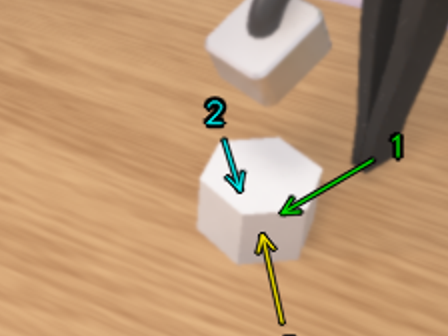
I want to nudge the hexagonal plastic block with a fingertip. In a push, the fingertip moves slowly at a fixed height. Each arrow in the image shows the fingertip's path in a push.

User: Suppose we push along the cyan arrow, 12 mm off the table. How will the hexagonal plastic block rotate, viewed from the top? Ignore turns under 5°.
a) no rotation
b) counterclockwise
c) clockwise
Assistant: b
